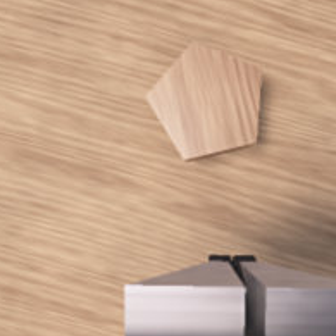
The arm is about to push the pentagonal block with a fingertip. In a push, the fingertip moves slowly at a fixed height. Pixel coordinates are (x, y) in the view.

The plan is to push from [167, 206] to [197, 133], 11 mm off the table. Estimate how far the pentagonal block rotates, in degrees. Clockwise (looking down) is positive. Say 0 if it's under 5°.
0
